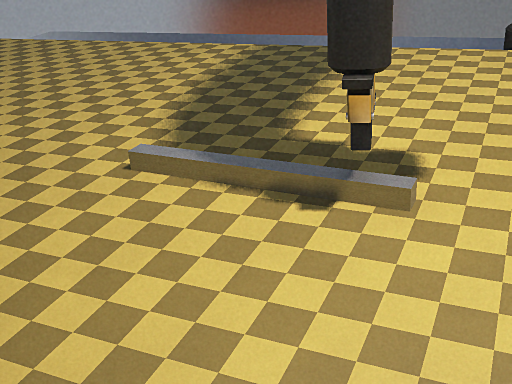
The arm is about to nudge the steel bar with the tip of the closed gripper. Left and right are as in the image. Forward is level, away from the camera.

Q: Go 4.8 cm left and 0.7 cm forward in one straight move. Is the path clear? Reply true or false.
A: true
